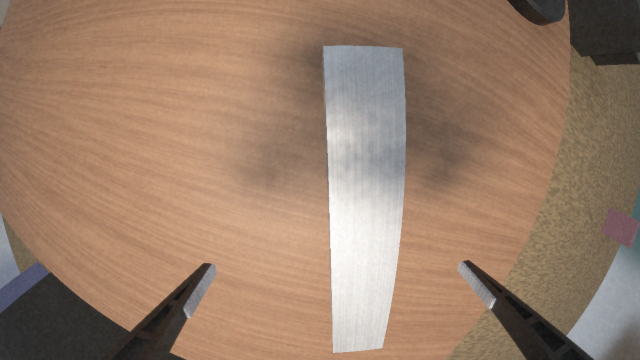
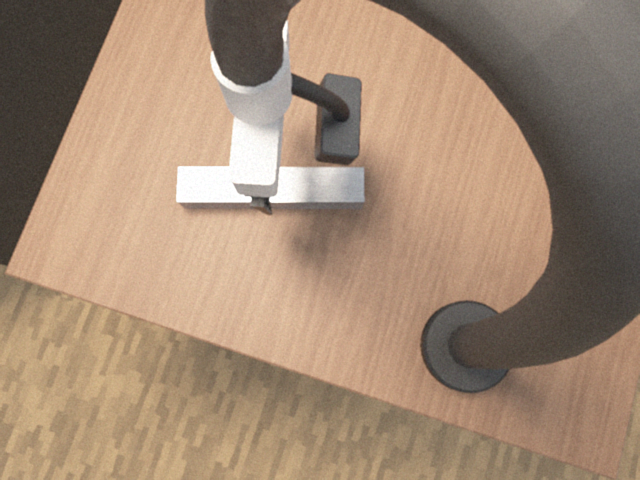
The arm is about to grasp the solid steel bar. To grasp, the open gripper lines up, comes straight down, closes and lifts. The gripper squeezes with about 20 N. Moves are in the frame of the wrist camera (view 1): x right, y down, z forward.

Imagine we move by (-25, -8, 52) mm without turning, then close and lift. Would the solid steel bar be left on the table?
Yes
